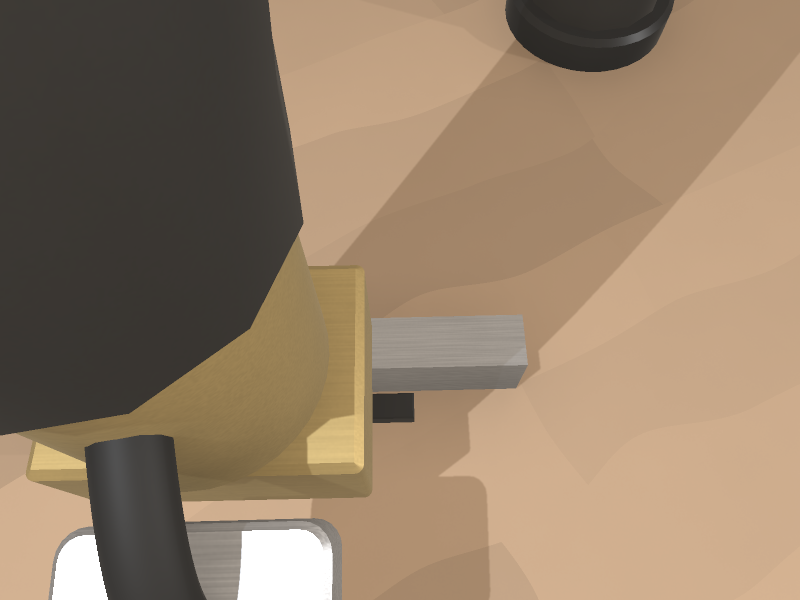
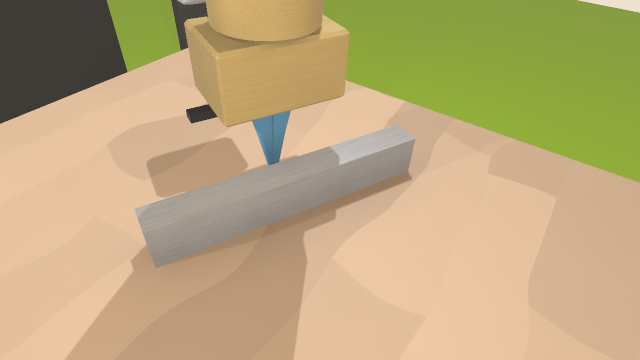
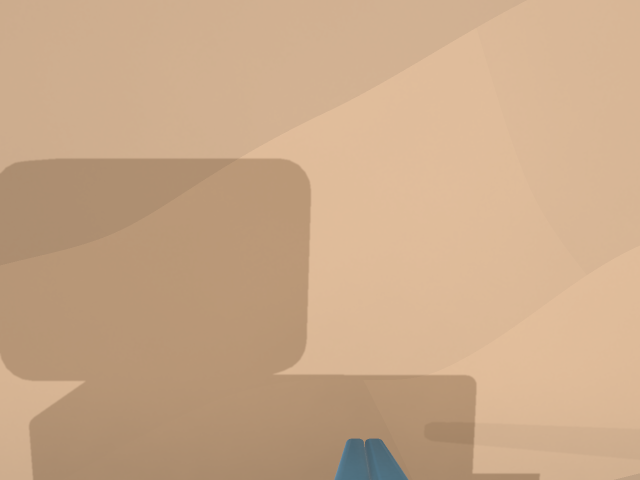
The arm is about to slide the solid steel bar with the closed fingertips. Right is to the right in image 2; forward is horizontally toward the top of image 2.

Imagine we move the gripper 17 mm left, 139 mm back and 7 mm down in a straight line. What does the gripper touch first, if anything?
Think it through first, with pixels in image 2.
Path of the gripper's tip: (273, 164) to (215, 348)
Height above the table: 9 mm to 2 mm
After 28 mm, a finger hits the solid steel bar at (267, 166).
Answer: The solid steel bar
